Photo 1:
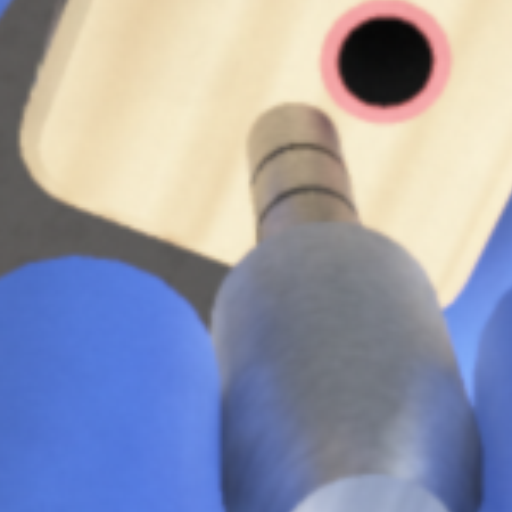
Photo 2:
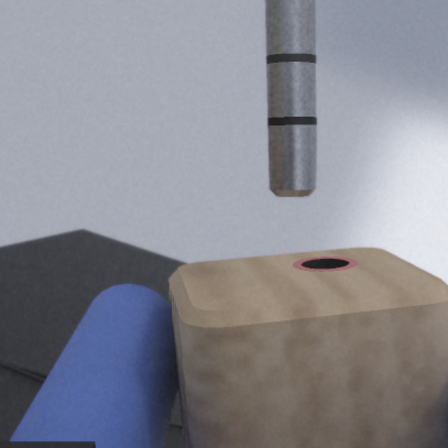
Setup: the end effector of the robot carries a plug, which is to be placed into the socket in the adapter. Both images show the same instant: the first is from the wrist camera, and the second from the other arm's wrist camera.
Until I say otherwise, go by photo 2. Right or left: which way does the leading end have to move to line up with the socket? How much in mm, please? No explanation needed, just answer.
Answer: Right, 4.1 mm
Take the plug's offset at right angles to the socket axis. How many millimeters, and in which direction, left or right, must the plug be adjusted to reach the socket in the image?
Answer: 4.1 mm, right
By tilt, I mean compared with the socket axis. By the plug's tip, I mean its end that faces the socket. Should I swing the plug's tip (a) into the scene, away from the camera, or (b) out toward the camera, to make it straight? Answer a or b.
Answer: a
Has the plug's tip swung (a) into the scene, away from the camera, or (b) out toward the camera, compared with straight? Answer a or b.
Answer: b
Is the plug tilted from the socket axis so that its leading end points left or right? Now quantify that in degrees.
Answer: Left, 1°
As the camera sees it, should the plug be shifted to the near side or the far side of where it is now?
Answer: the far side
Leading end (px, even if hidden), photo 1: [292, 142]
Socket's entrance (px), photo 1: [385, 62]
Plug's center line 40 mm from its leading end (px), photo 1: [341, 412]
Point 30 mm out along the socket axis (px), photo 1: [409, 232]
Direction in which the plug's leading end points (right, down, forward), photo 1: [-0.08, -0.43, 0.90]
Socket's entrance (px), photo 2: [325, 263]
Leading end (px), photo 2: [293, 195]
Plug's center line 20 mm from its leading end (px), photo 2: [290, 35]
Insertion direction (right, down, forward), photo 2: [0.04, 0.96, 0.28]
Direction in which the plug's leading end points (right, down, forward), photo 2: [0.01, 0.97, 0.22]
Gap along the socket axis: 10.7 mm
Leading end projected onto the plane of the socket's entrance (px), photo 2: [296, 274]
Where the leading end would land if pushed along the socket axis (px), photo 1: [291, 87]
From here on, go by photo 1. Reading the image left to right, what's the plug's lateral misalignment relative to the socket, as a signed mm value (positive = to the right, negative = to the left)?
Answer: -6.8 mm
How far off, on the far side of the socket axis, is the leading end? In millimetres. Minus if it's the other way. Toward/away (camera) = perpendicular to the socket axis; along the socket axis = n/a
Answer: 1.4
